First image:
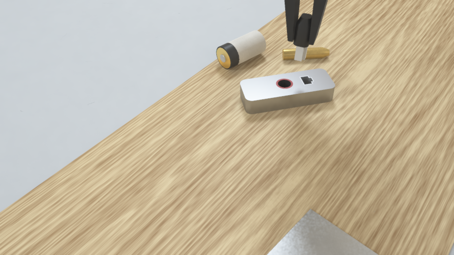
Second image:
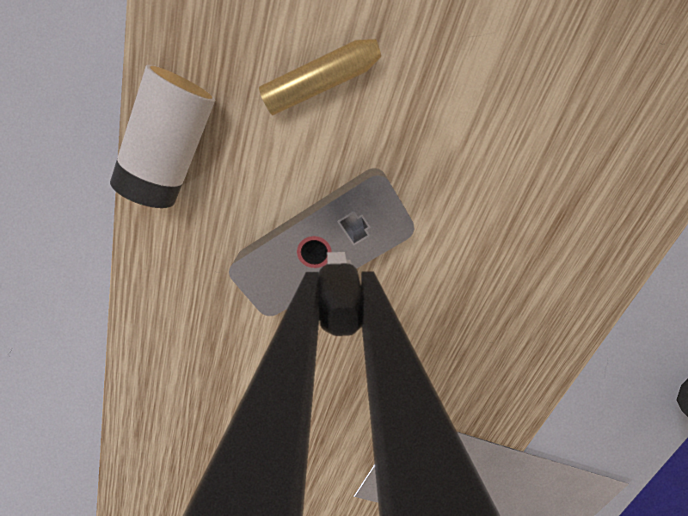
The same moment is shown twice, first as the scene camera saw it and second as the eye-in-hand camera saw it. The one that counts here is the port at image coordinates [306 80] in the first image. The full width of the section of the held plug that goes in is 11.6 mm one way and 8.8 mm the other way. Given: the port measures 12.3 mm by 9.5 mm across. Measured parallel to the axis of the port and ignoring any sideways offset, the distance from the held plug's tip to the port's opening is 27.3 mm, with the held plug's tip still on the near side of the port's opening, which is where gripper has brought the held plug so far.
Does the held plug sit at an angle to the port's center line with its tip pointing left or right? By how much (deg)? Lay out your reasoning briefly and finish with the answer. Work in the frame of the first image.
Tip at [299, 57]
30 mm back along its center line: [304, 27]
If it were straight, that would be at [302, 27]
The difference has a component of 2.1 px right
At about 1.19 px/mm, that's 2.1 / 1.19 = 1.8 mm
Its tail end leans asin(1.8 / 30) = 3° that way, so its tip points left
=> 3 degrees left
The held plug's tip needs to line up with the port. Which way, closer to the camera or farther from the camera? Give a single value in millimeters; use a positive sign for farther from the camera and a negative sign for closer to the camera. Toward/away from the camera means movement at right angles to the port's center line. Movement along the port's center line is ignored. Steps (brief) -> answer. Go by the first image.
The first image: tip at [299, 57], port at [306, 80]
The second image: tip at [336, 265], port at [353, 228]
Let g be the gap along the axis, d the offset away from the first image's camera, and s the offset to the right in the first image
s ≈ -8.6 mm
In the first image it looks 19.7 mm out along the axis: 0.81 g + 0.58 d + 0.01 s = 19.7
In the second image it looks 13.6 mm out along the axis: 0.34 g - 0.94 d - 0.05 s = 13.6
Solving: g = 27.4 mm, d = -4.1 mm
=> 4.1
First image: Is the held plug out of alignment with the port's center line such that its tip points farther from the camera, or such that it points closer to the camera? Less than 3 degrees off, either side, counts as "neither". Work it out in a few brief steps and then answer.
If it were straight, the held plug would be seen about 57° from end-on
It's seen about 59° from end-on
Its tail end leans 59 - 57 = 2° farther from the camera, so its tip points closer to the camera
=> neither
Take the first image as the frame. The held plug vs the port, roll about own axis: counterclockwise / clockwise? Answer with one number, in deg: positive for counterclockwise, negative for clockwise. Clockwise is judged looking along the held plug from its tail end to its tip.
-33
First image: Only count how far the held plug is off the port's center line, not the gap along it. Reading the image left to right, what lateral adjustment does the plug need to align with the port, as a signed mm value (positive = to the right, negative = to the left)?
+8.6 mm
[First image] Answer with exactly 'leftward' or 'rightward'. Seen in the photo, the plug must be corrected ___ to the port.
rightward
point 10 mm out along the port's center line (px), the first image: [307, 71]
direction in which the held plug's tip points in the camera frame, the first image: [-0.02, 0.74, 0.67]
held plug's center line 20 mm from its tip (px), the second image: [339, 289]
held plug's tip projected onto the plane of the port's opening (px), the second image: [336, 240]
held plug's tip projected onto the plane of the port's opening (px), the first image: [296, 82]
